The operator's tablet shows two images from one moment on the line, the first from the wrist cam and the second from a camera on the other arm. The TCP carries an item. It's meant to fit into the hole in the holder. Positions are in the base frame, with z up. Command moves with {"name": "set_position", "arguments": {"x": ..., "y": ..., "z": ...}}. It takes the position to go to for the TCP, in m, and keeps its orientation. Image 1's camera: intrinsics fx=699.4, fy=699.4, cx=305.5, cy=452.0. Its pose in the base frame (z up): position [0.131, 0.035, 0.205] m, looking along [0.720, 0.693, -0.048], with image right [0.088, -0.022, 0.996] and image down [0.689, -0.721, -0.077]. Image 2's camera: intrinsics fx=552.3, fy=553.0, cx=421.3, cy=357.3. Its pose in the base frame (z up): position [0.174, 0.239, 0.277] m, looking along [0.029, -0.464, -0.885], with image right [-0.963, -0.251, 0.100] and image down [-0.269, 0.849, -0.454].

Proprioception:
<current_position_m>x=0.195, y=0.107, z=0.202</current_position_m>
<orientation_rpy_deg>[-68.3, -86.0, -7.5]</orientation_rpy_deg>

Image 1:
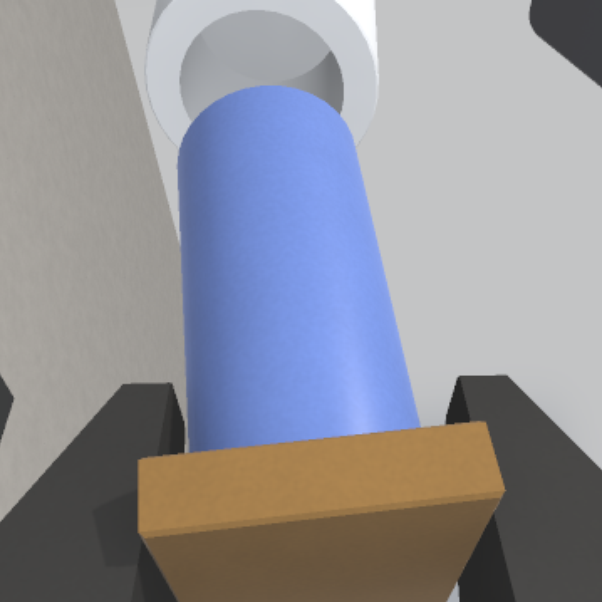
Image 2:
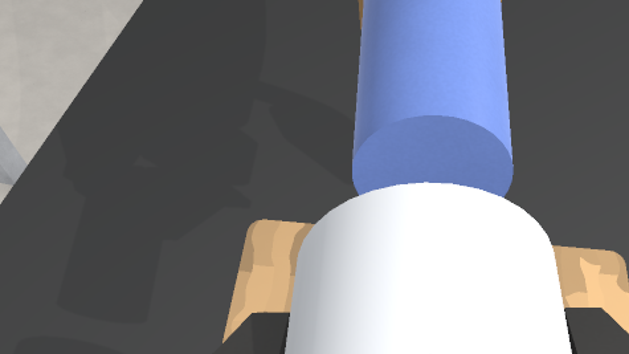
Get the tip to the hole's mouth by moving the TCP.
{"name": "set_position", "arguments": {"x": 0.190, "y": 0.130, "z": 0.201}}

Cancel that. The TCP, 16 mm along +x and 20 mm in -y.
{"name": "set_position", "arguments": {"x": 0.211, "y": 0.087, "z": 0.202}}
